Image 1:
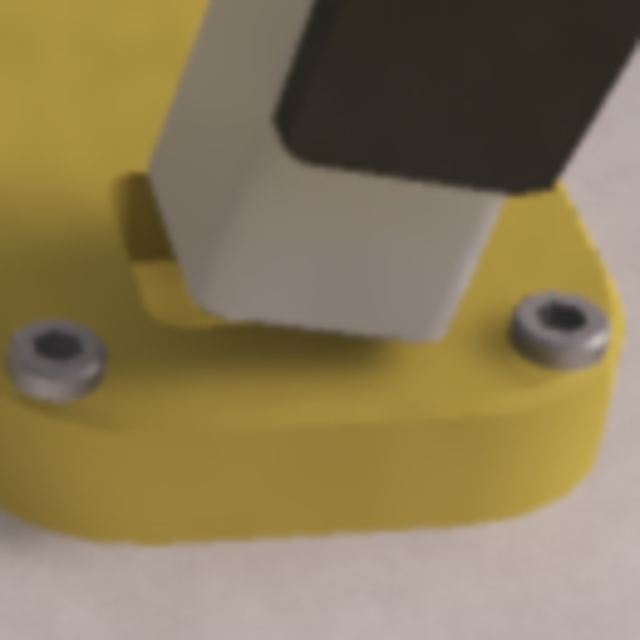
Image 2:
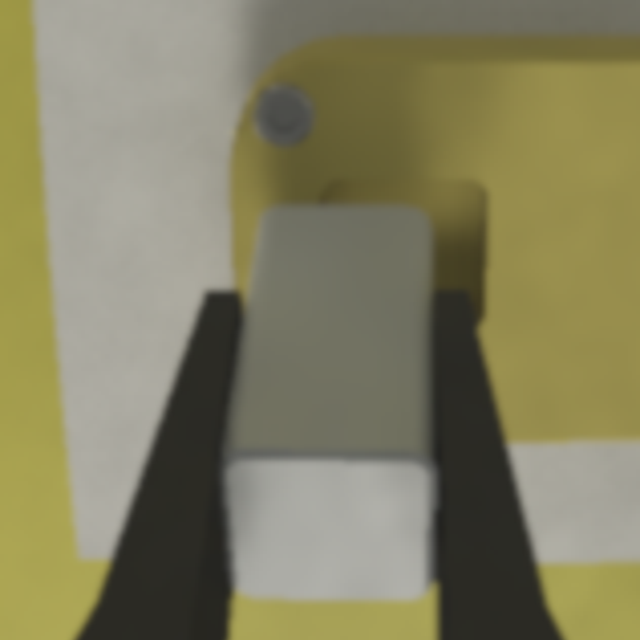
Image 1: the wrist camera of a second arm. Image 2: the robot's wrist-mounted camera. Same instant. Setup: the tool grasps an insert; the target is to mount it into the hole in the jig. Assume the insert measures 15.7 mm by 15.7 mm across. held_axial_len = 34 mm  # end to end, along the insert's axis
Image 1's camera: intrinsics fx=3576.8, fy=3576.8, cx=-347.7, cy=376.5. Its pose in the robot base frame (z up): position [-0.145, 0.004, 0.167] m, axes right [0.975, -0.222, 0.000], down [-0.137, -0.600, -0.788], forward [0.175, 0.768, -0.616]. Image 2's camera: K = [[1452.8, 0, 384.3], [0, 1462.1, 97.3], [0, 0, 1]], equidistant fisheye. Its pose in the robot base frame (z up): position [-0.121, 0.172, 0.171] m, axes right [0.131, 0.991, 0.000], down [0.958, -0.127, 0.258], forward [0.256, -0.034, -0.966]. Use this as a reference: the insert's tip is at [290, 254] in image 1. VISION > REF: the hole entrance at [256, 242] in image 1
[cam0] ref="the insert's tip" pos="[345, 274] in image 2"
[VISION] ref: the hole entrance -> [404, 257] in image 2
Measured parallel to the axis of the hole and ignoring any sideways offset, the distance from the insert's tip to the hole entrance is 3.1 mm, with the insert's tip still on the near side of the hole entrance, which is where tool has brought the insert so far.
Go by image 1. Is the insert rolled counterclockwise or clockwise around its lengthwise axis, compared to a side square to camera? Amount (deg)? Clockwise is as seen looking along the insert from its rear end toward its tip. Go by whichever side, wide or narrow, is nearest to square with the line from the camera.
26 degrees counterclockwise
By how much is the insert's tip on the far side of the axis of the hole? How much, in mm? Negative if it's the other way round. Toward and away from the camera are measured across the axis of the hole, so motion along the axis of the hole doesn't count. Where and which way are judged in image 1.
-5
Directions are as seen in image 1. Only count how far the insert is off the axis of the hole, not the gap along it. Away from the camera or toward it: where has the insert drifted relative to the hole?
Toward it
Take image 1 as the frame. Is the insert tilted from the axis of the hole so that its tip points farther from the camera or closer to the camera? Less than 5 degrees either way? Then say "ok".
ok
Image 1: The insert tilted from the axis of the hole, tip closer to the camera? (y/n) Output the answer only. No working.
Yes
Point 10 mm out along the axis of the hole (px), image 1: [273, 104]
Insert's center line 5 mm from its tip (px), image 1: [318, 185]
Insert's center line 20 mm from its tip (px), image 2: [336, 411]
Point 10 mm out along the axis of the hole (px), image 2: [405, 298]
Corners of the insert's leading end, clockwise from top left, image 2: [265, 207], [424, 209], [422, 337], [272, 335]
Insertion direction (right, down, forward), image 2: [0.00, -0.26, 0.97]
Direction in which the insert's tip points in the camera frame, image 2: [0.02, -0.46, 0.89]
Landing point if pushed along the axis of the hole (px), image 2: [346, 262]
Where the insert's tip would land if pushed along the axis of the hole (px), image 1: [285, 296]
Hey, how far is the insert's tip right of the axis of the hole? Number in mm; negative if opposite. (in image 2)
-6
